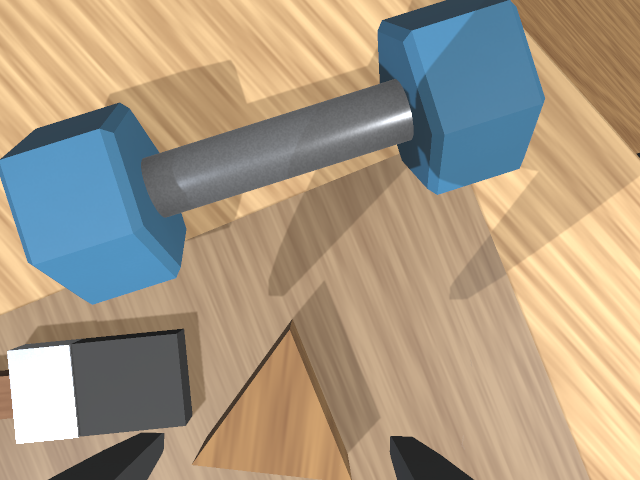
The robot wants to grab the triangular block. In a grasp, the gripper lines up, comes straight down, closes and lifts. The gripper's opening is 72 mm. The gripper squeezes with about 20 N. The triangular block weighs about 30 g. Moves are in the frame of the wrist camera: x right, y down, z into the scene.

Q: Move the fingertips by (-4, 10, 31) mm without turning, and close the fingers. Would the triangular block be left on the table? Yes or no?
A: Yes

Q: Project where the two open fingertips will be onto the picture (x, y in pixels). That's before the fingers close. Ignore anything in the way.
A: (180, 435) and (368, 438)

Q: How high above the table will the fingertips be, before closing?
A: 33 mm
